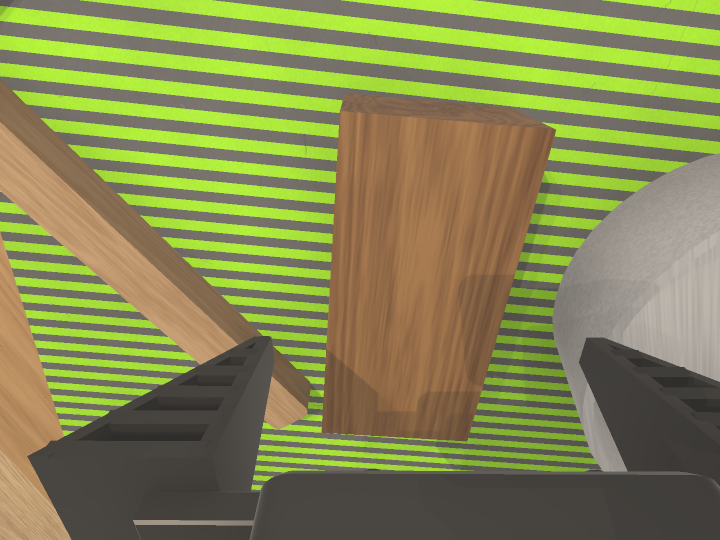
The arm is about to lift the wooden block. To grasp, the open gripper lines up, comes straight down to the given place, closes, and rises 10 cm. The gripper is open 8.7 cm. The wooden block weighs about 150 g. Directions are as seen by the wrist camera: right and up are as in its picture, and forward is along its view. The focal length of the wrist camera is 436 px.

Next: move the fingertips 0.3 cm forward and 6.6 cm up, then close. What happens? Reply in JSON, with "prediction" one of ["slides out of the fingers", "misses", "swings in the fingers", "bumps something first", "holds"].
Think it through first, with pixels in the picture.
Open fingertips: (273, 116) and (576, 117)
Their height above the table: 2.4 cm
Way in: clear.
The fingers overlap it by 1.5 cm from their tips.
Width at the pads: 5.5 cm
Once gripped, the pads press on it head-on.
Weight: about 150 g
Center of mass: (410, 280), 5.7 cm horizontally from the middle of where it's gripped
The pads can hold that.
Answer: {"prediction": "holds"}

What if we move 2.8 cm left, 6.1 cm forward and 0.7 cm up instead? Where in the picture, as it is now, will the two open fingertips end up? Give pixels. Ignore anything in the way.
(234, 306) and (441, 307)

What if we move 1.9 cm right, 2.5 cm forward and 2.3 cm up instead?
(342, 268) and (599, 268)

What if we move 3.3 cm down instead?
(273, 466) and (581, 467)

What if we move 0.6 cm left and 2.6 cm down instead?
(252, 440) and (561, 441)

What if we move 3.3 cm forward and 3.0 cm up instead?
(291, 249) and (535, 249)

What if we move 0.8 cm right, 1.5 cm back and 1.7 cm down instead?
(293, 427) and (645, 428)

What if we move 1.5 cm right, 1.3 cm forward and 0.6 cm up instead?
(330, 322) and (610, 323)

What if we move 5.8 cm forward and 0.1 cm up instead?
(300, 321) and (511, 321)
